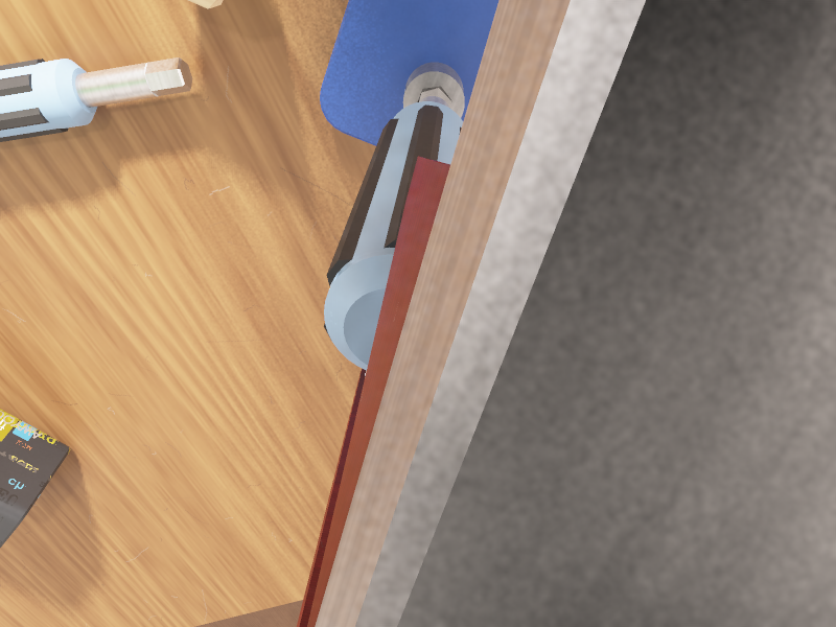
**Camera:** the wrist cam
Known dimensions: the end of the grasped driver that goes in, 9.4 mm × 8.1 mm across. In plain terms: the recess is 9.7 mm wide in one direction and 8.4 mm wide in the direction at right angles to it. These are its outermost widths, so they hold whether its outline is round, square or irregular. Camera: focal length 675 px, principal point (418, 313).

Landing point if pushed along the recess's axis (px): (434, 103)

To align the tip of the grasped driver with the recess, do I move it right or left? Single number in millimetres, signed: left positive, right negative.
0

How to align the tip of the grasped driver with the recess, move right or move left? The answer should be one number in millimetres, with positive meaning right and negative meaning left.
0
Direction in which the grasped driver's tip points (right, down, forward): [0.07, -0.52, 0.85]
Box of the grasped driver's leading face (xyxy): [419, 90, 448, 119]
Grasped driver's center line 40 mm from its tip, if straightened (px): (432, 152)
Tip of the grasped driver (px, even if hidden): (434, 104)

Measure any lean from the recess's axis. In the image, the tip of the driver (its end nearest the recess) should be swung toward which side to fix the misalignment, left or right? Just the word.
left

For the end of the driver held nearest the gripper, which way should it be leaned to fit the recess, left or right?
right

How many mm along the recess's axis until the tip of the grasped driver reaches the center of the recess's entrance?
Hard to tell from nearly end-on: probably 0 to 4 mm. A look from the side would help.

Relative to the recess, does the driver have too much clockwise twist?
No.
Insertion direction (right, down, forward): [0.03, -0.52, 0.86]

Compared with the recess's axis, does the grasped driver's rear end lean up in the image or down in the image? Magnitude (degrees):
0°
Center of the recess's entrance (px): (433, 103)
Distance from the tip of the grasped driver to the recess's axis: 0 mm
